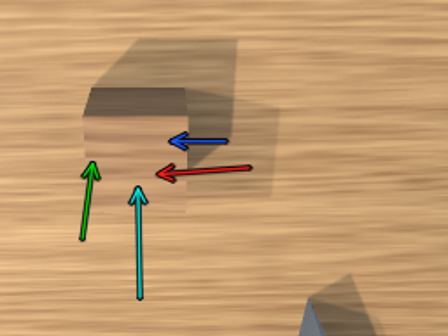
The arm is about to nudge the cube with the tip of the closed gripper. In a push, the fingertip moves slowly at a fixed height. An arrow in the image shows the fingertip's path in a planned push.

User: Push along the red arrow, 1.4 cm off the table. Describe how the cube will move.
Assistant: It slides, and turns clockwise by about 30° (seen from above).
